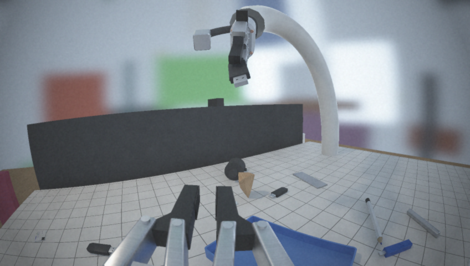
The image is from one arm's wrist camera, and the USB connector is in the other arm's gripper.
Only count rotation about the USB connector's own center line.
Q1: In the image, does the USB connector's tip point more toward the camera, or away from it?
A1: toward
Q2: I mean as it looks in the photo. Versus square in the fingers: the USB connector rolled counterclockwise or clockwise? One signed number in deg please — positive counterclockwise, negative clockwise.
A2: +15
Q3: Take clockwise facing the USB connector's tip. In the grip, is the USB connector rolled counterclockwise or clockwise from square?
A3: counterclockwise
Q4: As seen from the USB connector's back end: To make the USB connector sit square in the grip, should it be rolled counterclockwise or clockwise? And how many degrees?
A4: counterclockwise, 15°
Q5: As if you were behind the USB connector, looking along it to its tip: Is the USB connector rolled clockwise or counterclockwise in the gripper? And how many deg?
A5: clockwise, 15°
